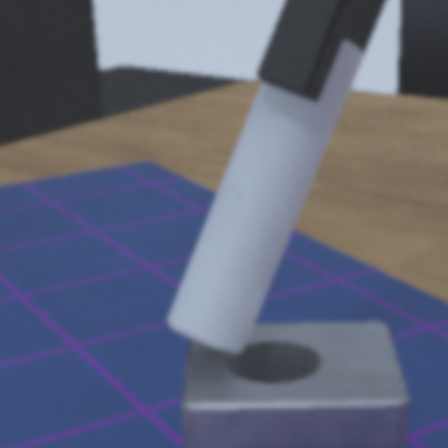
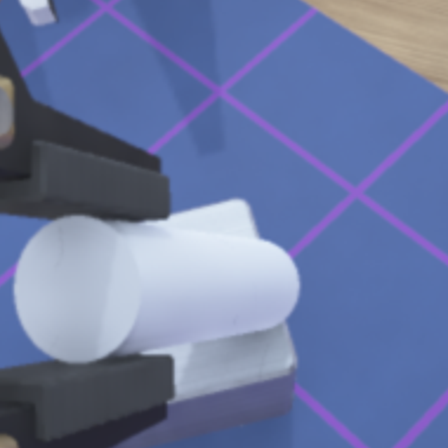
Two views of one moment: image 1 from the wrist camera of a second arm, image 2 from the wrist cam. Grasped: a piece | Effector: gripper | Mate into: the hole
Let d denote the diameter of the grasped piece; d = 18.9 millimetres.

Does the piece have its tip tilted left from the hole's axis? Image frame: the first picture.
yes
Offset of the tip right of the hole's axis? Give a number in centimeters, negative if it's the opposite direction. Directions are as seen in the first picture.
-1.60
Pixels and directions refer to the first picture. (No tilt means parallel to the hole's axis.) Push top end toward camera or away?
toward
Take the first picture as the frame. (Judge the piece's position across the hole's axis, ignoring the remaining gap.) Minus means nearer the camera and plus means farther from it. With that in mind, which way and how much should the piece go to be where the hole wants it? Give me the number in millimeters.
-4.1 mm
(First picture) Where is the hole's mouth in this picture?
(273, 361)
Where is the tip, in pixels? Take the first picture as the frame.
(203, 339)
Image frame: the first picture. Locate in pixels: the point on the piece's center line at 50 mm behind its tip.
(286, 134)
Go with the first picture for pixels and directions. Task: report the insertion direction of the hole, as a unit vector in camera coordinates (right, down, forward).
[0.02, 0.89, 0.46]
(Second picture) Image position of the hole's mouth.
(179, 295)
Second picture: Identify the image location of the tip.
(256, 285)
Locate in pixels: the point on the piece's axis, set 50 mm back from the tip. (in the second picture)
(151, 287)
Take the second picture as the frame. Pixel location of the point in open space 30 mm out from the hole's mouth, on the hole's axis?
(163, 232)
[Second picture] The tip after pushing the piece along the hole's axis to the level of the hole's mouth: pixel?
(256, 293)
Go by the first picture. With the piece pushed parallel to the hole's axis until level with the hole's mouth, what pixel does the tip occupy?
(204, 355)
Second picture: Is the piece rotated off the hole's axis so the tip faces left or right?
right
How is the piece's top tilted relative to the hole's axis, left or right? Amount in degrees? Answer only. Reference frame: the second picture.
left, 21.2 degrees
